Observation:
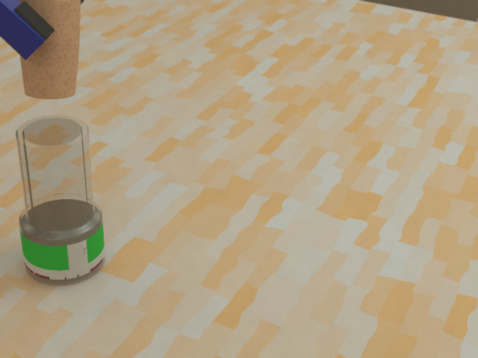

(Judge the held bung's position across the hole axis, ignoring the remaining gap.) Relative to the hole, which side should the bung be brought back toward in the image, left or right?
Left
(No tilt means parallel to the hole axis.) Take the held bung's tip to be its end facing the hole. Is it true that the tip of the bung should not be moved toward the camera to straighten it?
Yes
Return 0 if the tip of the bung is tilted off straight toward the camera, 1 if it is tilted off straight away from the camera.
0
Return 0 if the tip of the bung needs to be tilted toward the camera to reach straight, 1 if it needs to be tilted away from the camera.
1
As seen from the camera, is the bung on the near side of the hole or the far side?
far
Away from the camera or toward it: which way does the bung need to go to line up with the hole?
toward
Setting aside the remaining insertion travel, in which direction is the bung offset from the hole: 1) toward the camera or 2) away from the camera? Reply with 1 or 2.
2
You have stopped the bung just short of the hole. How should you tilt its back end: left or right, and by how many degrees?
Left, 4°
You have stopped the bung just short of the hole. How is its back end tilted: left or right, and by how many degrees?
Right, 4°
